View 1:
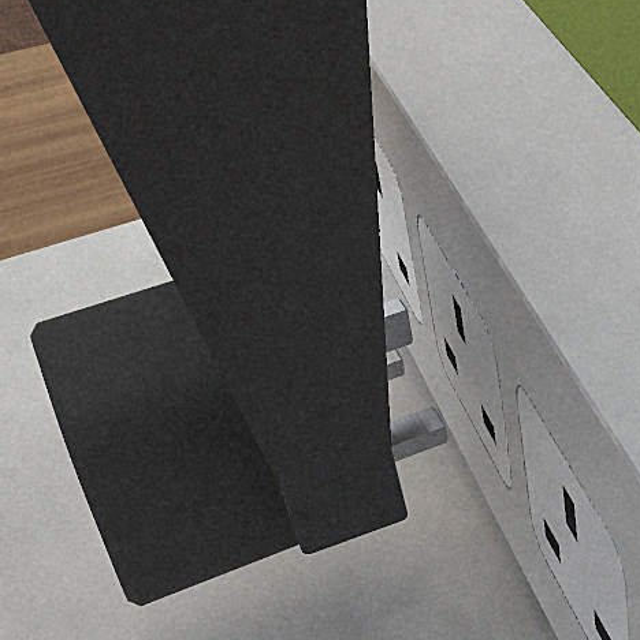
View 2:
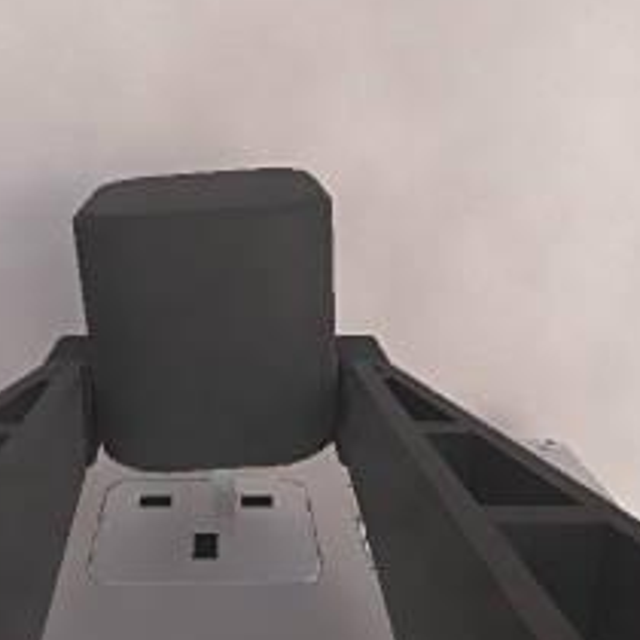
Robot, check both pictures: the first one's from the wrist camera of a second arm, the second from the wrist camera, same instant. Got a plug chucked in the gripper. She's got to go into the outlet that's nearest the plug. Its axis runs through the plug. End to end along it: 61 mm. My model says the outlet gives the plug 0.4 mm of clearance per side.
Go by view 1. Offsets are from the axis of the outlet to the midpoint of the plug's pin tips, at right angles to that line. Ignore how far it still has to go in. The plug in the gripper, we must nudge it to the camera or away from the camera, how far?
To the camera, 3 mm.
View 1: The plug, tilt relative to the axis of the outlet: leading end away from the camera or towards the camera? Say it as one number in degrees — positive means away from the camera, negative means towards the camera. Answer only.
3
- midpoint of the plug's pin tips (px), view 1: (412, 351)
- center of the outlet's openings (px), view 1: (463, 351)
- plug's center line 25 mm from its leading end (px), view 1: (282, 397)
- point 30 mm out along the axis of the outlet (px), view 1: (305, 399)
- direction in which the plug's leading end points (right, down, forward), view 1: [0.88, -0.32, 0.35]
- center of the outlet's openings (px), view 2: (205, 525)
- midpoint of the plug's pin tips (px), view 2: (225, 489)
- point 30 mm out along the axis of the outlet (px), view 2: (204, 392)
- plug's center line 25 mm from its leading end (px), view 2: (216, 375)
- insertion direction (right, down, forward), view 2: [0.00, 0.94, 0.35]
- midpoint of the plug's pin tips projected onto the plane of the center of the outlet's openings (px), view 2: (225, 525)
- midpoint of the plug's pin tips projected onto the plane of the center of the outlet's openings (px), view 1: (456, 338)
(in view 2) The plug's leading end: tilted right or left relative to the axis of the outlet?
right
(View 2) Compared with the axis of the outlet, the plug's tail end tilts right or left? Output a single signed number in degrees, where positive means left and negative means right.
4
